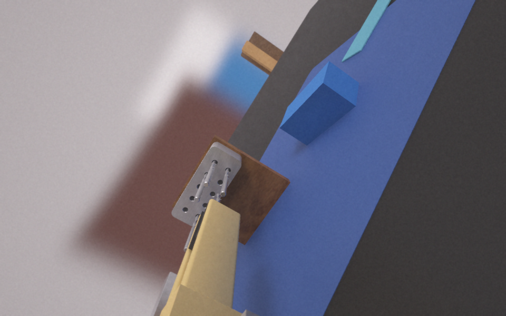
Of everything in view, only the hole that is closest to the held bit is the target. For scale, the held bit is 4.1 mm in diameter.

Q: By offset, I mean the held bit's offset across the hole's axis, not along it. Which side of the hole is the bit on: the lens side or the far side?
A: the far side
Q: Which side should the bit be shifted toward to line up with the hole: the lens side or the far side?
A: the lens side
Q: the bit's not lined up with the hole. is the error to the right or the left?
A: to the right
